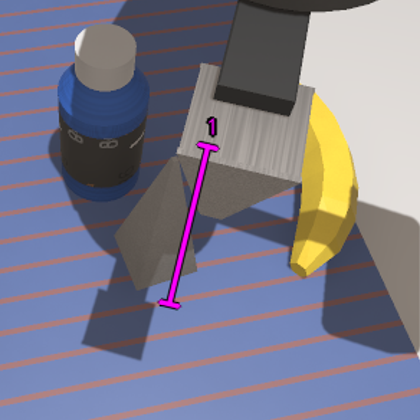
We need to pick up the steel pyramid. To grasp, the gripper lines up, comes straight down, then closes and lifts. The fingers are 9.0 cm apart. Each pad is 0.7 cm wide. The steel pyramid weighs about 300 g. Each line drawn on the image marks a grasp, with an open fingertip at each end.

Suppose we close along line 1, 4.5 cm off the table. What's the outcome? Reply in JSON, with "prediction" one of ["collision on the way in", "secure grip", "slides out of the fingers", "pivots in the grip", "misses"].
{"prediction": "slides out of the fingers"}
